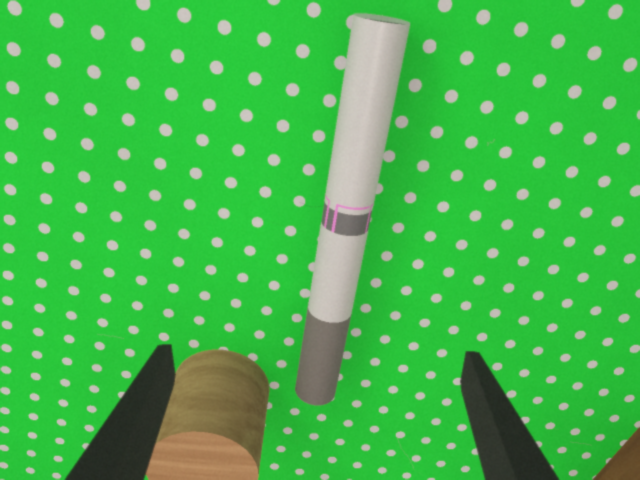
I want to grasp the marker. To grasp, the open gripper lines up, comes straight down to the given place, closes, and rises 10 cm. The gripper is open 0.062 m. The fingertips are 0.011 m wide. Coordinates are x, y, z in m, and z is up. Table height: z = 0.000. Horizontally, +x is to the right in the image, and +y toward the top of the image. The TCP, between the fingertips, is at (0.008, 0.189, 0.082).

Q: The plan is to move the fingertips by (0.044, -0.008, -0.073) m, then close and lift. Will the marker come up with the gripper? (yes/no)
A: no
